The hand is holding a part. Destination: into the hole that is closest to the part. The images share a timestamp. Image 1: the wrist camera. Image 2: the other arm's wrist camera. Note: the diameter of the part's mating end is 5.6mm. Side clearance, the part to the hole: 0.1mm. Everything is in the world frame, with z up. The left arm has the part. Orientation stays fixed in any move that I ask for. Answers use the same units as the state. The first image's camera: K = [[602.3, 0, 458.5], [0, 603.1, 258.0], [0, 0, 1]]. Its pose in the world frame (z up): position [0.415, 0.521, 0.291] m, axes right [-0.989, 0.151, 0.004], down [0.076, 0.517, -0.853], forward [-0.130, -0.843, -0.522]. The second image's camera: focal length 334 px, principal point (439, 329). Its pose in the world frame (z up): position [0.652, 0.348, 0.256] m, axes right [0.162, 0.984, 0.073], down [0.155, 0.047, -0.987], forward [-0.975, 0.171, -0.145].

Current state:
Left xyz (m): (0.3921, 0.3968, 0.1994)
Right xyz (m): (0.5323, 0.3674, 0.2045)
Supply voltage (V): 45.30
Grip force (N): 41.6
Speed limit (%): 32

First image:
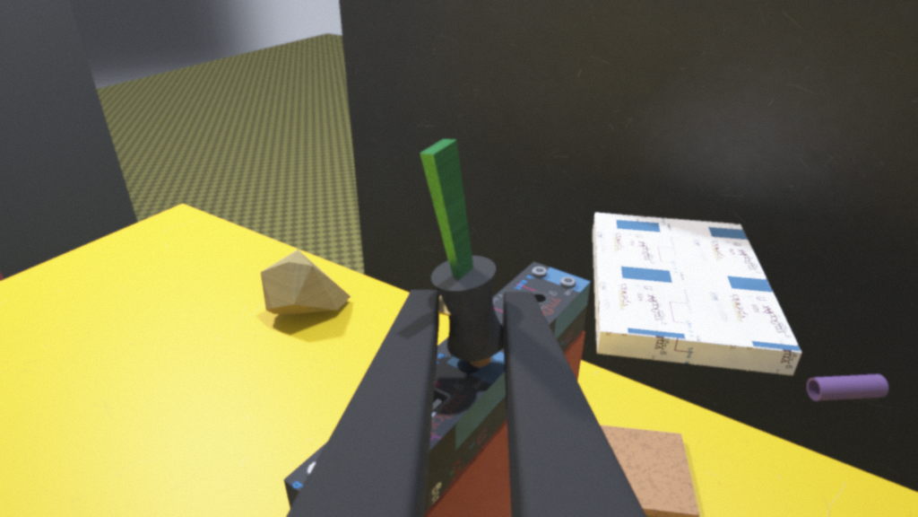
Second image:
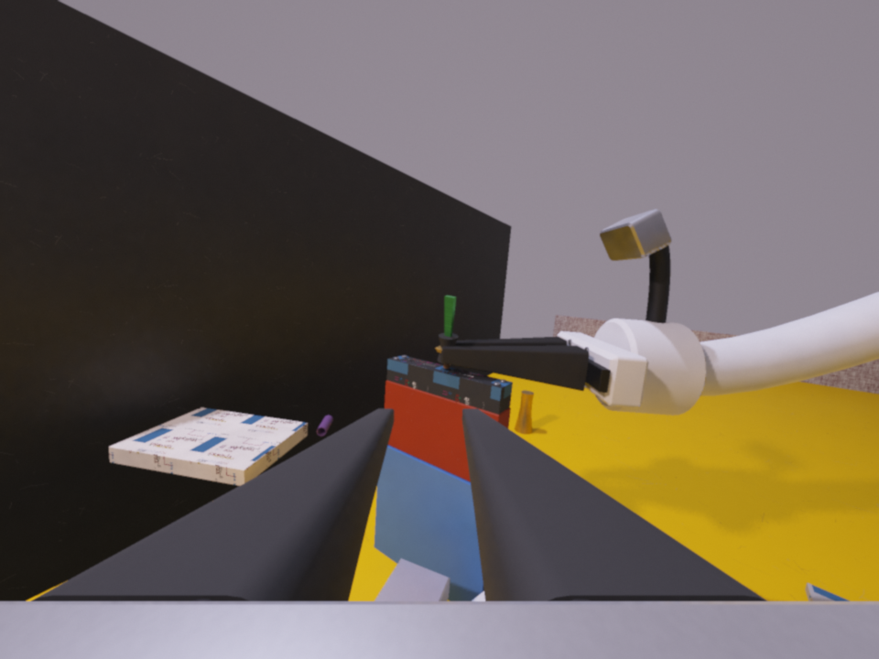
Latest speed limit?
32%
